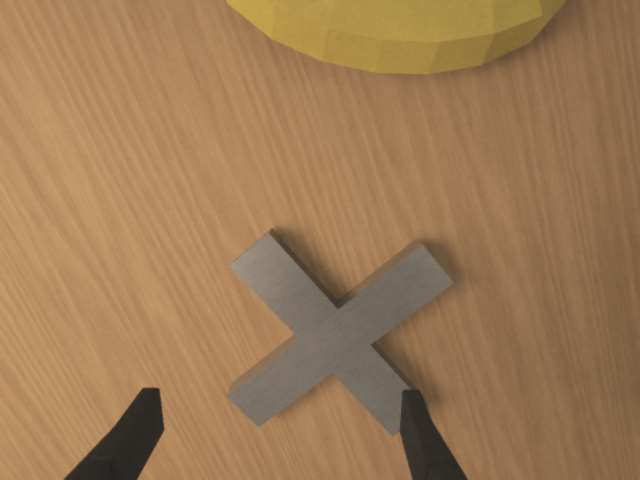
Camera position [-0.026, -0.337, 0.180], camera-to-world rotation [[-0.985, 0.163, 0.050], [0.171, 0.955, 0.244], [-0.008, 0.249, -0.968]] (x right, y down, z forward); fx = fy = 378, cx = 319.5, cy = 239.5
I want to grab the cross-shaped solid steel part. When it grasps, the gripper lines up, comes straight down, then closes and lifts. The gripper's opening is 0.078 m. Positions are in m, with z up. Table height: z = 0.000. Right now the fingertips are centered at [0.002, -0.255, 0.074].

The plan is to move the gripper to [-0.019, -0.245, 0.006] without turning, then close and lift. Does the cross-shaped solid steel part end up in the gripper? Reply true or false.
true

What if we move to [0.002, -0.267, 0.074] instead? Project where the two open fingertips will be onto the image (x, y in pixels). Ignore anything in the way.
[153, 376] and [395, 378]

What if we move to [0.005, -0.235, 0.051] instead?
[193, 412] and [388, 414]

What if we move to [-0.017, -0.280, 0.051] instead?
[220, 302] and [432, 304]

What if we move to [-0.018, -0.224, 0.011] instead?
[268, 370] and [422, 371]

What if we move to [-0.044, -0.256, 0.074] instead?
[299, 386] and [542, 388]

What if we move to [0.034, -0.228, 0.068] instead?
[103, 473] and [317, 475]

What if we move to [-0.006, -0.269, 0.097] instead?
[141, 420] and [443, 423]
